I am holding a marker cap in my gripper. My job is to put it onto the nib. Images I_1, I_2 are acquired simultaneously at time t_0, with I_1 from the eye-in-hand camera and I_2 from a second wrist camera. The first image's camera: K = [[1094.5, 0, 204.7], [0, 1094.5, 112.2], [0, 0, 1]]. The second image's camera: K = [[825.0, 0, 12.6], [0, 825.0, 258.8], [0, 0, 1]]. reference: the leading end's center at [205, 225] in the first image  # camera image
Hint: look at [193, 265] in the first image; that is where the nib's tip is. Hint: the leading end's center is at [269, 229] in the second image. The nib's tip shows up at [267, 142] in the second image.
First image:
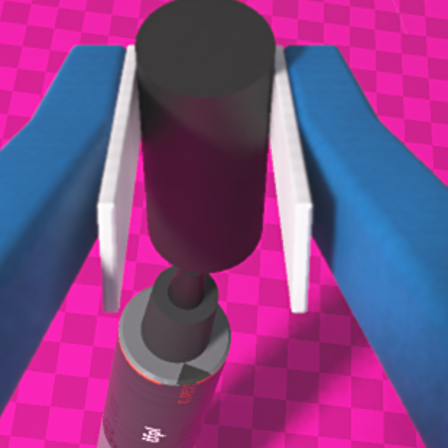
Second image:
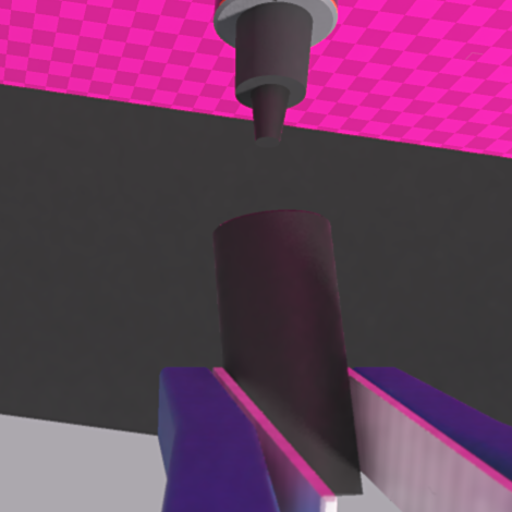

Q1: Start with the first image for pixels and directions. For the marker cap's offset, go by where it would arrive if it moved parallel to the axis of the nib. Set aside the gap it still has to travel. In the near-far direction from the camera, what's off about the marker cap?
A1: It's too near the camera.
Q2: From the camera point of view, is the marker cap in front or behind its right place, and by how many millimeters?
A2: In front, 2.3 mm
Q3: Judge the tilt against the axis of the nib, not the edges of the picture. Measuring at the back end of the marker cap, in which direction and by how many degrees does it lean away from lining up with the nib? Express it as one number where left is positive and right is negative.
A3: +8°
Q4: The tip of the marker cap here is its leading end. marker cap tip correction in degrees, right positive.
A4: -8
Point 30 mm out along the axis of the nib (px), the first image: [226, 142]
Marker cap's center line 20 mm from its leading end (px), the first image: [205, 131]
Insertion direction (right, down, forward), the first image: [-0.15, 0.62, 0.77]
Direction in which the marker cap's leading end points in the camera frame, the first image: [0.00, 0.64, 0.77]
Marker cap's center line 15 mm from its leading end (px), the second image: [280, 335]
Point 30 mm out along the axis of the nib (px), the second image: [256, 341]
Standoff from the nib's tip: 14.5 mm
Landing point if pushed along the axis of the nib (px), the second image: [274, 135]
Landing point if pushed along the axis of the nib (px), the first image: [190, 279]
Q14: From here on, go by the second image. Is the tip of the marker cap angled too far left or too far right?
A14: Too far left
